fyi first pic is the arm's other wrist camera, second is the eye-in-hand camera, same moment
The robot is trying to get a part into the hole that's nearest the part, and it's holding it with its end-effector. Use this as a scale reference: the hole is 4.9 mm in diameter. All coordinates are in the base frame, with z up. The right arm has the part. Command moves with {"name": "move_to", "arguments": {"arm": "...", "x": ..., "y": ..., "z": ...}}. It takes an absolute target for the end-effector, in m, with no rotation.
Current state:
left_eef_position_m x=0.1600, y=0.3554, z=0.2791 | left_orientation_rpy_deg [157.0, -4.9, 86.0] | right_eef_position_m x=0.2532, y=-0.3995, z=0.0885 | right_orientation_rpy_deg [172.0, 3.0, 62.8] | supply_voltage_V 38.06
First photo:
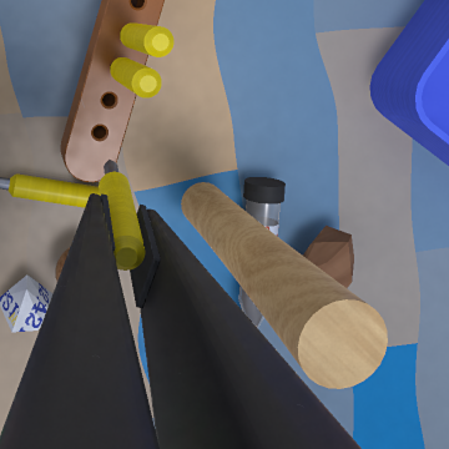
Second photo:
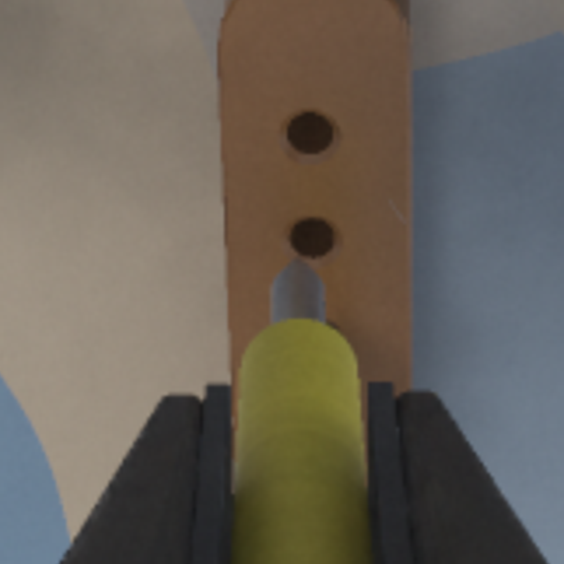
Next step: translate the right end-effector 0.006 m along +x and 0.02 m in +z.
{"name": "move_to", "arguments": {"arm": "right", "x": 0.2592, "y": -0.3995, "z": 0.1085}}
